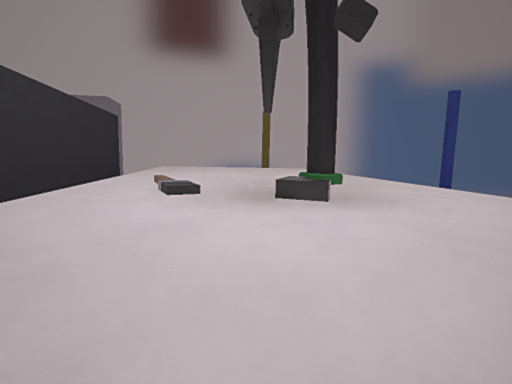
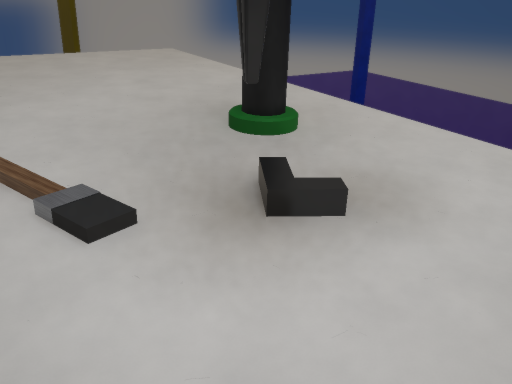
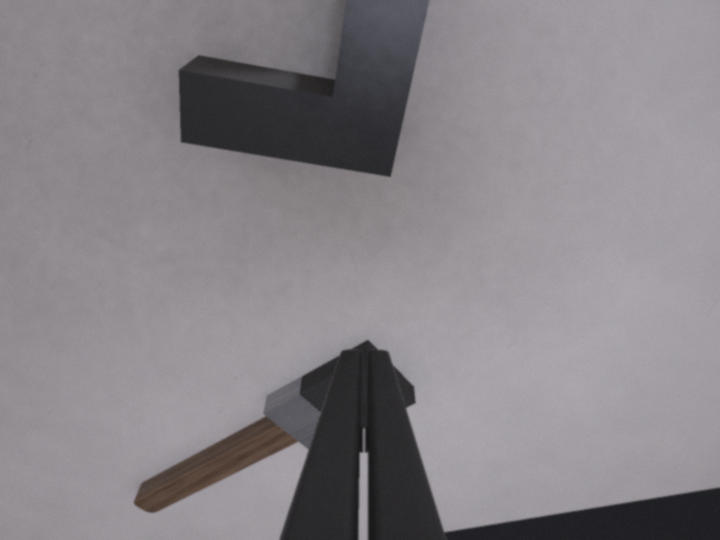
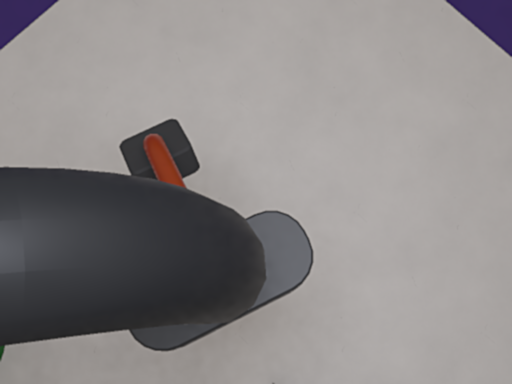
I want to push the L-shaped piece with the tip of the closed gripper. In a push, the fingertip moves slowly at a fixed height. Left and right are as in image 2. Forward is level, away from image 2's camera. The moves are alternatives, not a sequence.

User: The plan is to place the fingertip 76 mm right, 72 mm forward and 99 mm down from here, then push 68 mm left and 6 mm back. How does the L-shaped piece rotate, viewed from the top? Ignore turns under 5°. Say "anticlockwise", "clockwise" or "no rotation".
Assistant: anticlockwise

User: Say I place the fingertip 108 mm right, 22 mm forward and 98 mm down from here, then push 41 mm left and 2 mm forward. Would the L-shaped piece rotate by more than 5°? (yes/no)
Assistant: no

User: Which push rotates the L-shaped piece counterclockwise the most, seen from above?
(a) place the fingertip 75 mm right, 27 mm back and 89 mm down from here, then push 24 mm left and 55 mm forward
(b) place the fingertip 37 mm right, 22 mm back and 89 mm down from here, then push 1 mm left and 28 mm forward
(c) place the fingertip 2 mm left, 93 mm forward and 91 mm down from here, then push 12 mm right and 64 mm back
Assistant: (a)
